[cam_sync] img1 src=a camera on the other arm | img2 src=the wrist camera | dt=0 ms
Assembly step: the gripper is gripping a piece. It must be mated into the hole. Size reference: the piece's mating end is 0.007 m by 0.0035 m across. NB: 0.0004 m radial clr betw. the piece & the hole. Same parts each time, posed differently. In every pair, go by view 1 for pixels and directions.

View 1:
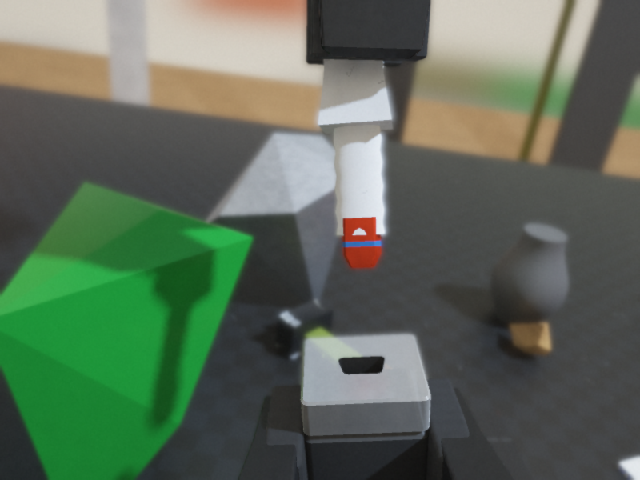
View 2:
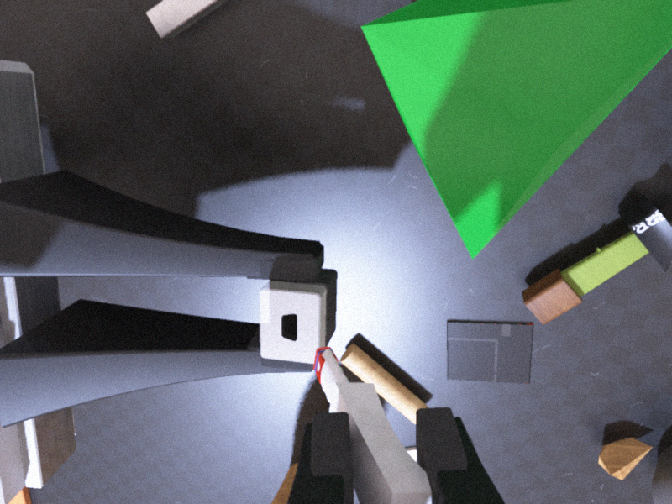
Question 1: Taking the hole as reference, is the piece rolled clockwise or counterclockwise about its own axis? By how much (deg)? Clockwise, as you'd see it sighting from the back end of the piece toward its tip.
8.4° clockwise
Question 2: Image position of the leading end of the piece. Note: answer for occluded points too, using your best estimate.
[361, 267]
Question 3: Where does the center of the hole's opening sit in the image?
[362, 365]

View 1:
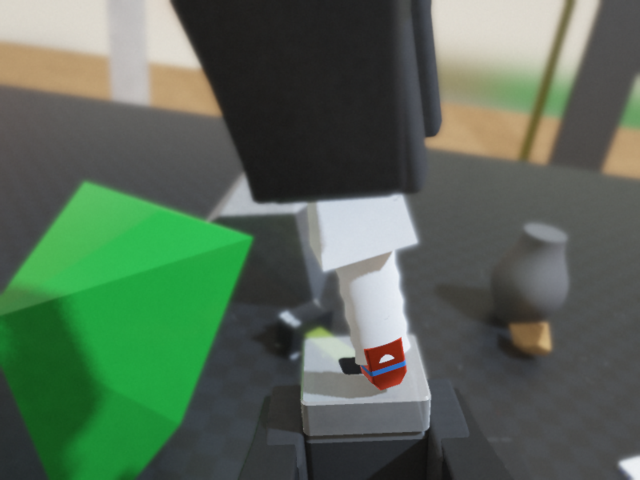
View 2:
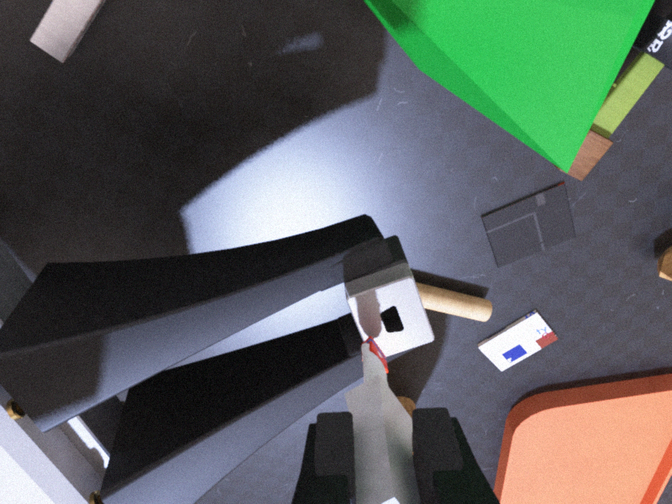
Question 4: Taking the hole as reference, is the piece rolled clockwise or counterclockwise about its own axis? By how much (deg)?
13.1° counterclockwise
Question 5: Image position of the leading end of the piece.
[388, 382]
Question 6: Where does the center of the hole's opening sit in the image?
[362, 365]
